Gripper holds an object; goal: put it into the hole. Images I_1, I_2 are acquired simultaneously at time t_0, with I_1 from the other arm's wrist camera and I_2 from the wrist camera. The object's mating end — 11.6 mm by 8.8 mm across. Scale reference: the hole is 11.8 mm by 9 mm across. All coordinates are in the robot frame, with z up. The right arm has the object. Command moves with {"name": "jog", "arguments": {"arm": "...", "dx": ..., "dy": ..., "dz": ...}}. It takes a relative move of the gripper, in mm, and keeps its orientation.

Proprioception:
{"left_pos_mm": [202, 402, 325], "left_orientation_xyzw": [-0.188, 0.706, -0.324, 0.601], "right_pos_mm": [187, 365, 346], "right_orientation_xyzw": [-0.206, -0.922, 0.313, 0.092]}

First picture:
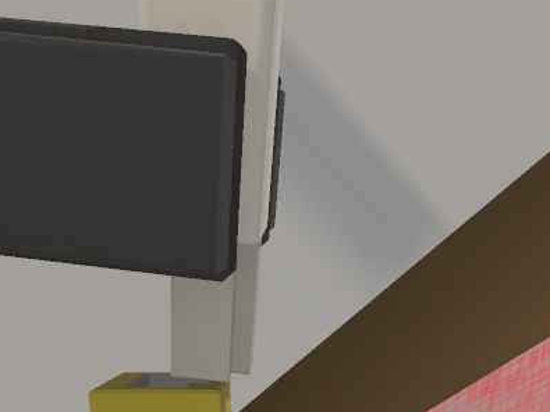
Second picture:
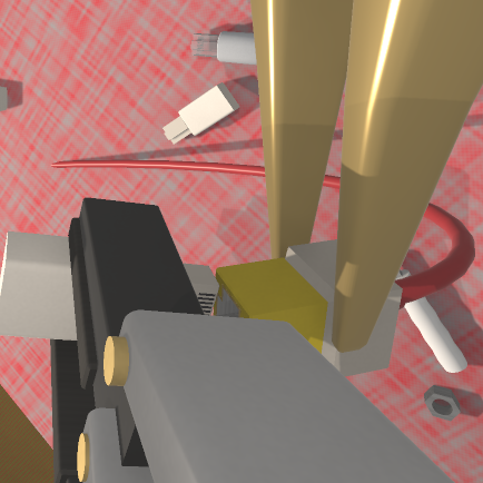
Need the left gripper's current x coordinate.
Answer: 202 mm
